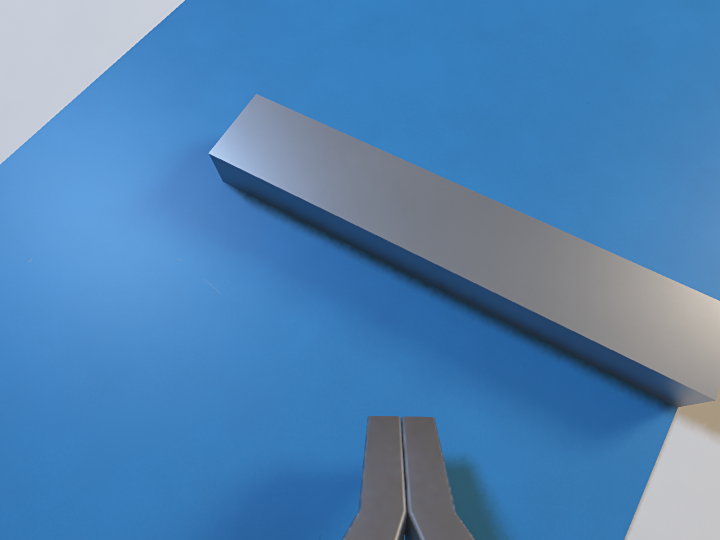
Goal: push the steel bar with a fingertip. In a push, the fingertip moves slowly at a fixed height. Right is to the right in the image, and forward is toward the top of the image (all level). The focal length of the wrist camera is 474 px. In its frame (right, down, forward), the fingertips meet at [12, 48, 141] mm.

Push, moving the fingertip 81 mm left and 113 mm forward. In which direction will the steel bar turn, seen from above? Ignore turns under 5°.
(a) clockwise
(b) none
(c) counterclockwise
b

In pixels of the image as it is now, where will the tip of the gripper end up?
[182, 124]
